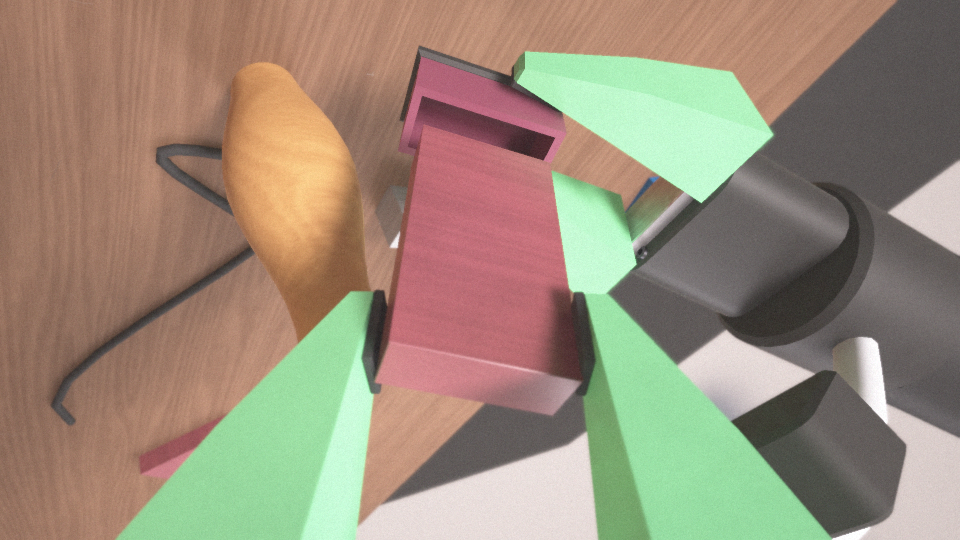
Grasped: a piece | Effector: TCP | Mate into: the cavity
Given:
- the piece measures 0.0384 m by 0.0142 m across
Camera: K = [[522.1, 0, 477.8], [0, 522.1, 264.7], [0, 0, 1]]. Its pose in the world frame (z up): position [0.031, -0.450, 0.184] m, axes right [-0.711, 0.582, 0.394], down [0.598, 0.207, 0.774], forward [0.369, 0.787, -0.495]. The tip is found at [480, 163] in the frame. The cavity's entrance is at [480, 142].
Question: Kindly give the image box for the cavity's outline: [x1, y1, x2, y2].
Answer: [407, 95, 555, 183]

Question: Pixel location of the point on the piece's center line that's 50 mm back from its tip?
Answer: [479, 288]

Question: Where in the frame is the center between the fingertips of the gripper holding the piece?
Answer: [479, 308]

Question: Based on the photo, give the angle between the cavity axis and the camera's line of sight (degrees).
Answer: 32.0 degrees

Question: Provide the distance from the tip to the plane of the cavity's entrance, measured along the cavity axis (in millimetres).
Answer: 11.2 mm

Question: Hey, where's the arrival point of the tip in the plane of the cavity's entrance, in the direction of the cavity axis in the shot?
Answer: [480, 142]

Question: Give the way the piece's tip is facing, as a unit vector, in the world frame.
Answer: [-0.17, 0.41, -0.89]

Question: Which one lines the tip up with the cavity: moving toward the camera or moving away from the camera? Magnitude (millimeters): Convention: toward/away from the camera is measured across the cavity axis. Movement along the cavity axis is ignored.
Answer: toward, 0.2 mm

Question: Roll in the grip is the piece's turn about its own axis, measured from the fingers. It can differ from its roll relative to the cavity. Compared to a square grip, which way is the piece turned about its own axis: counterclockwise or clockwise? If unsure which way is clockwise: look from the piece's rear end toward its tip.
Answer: clockwise

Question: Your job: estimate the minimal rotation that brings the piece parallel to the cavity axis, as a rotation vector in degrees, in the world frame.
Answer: [0, 0, 0]

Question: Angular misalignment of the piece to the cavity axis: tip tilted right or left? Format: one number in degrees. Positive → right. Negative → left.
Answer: 0.1

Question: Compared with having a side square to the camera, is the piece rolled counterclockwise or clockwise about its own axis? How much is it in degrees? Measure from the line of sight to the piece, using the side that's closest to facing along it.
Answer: clockwise, 18.5 degrees

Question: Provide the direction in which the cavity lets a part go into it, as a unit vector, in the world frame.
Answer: [-0.17, 0.41, -0.89]
